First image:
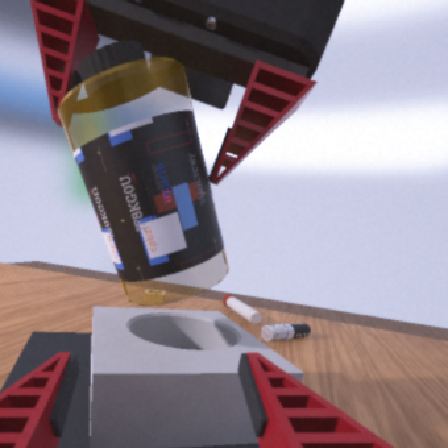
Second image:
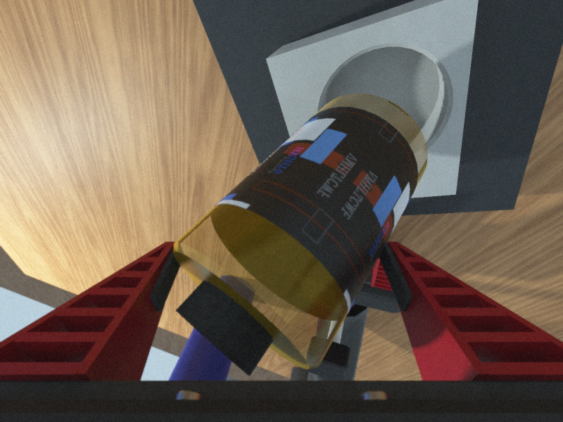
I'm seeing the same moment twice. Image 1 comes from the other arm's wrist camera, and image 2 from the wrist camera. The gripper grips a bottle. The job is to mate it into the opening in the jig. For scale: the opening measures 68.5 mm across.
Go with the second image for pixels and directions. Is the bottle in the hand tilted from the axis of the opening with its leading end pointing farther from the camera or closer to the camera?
closer
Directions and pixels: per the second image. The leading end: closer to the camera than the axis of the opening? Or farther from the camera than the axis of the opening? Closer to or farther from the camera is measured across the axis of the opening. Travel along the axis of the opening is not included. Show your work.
The second image: leading end at (363,150), opening at (379,116)
The first image: leading end at (177,283), opening at (183,328)
Let g be the gap along the axis, d the offset away from the second image's camera, and s the offset to the right in the second image
s ≈ -8.1 mm
In the second image it looks 15.8 mm out along the axis: 0.37 g + 0.93 d + 0.06 s = 15.8
In the first image it looks 25.4 mm out along the axis: 0.95 g - 0.29 d + 0.06 s = 25.4
Solving: g = 29.1 mm, d = 5.9 mm
Answer: farther
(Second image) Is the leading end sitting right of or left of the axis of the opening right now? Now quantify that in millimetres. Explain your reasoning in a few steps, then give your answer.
Leading end at (363,150), opening at (379,116)
Gap along the axis ≈ 29.0 mm
Pushed straight in, it lands at (365,127)
Its miss has a component of 14.5 px left
Scale that way ≈ 1.8 px/mm
Offset = 14.5 / 1.8 = 8.1 mm
Answer: left, 8.1 mm
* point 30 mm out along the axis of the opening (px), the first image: (189,281)
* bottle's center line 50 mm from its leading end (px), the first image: (151,197)
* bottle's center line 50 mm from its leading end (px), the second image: (313,213)
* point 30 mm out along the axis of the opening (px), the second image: (380,139)
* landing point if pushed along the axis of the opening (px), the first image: (172,330)
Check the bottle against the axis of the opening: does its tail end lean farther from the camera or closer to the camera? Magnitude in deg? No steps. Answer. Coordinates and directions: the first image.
closer, 9 deg
